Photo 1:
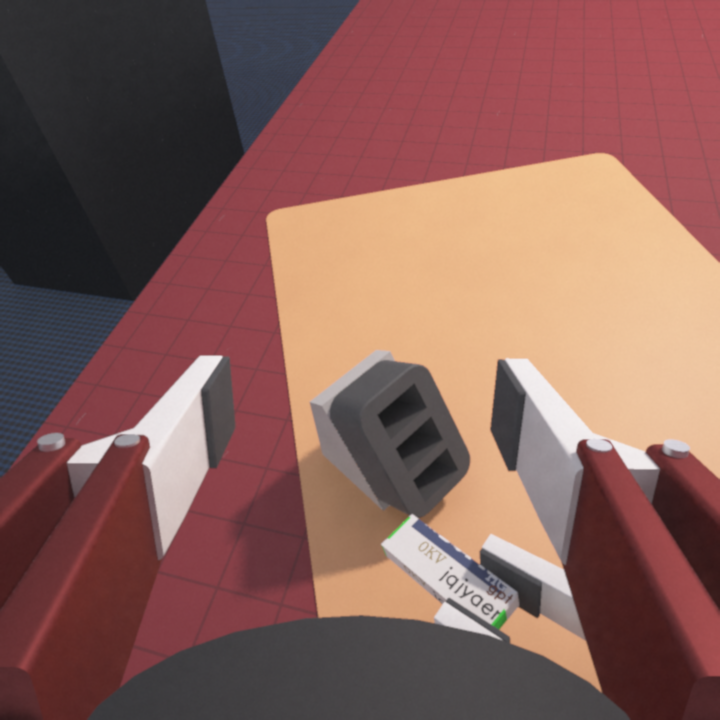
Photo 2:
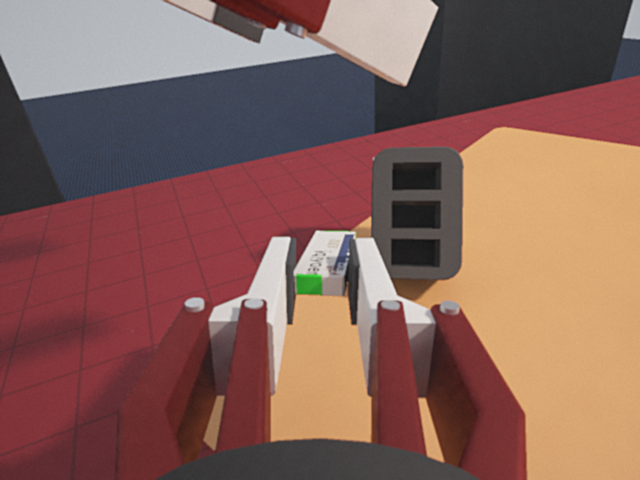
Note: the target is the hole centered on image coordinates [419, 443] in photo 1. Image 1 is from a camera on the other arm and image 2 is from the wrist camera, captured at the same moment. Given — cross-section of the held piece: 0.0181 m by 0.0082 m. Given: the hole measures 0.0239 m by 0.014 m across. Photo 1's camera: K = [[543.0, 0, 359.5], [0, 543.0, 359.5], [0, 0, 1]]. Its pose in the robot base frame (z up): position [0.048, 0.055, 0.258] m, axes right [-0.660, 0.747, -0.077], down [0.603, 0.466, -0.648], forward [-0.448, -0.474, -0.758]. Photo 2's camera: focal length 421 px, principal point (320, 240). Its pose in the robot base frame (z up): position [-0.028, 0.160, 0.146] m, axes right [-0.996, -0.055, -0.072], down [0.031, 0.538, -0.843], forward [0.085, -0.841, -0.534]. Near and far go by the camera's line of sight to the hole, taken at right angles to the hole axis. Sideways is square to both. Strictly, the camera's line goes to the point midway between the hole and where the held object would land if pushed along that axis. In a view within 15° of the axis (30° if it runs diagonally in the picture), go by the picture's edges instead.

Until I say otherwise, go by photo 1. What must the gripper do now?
Swing the held piece's tail end 9° up in the image and 16° towards the camera, pivoting on its tip. Shift the held piece 39.1 mm up in the image and 7.5 mm away from the camera. Then push it straight in.
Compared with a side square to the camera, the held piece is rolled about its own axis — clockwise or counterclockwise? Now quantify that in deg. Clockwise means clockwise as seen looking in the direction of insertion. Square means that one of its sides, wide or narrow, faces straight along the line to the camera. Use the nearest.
clockwise, 18°
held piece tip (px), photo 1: (397, 533)
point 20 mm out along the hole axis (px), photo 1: (449, 453)
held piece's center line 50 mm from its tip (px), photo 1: (497, 613)
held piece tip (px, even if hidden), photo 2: (336, 239)
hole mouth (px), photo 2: (416, 214)
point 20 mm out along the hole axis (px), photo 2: (419, 211)
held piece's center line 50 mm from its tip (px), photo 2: (319, 282)
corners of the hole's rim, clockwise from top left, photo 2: (391, 200), (441, 200), (440, 228), (391, 228)
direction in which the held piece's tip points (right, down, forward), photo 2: [0.15, -0.31, 0.94]
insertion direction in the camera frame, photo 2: [0.16, 0.01, 0.99]
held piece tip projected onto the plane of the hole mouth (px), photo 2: (340, 240)
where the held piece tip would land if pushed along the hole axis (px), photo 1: (374, 520)
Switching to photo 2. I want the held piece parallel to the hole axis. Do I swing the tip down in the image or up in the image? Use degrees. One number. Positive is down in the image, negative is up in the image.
19
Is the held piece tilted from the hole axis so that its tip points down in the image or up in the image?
up
